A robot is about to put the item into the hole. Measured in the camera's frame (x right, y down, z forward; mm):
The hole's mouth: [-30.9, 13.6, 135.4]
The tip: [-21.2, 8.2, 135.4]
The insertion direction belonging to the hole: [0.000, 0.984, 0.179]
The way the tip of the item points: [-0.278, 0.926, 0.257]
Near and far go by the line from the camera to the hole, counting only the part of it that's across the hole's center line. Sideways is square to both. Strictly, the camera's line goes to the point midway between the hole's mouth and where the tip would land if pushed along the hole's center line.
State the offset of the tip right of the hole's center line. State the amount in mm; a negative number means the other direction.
9.7

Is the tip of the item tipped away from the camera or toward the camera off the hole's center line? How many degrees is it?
away, 8°

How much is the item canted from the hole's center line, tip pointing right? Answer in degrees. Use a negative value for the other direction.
-15
